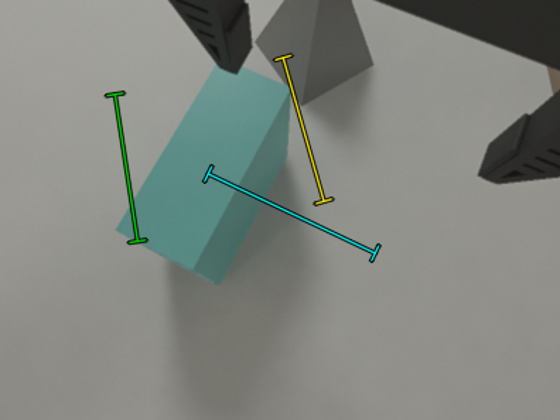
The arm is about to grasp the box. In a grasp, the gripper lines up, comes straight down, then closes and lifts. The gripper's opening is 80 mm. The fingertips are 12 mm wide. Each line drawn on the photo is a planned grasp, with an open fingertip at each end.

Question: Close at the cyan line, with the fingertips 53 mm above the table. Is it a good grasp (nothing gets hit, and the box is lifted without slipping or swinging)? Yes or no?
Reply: No
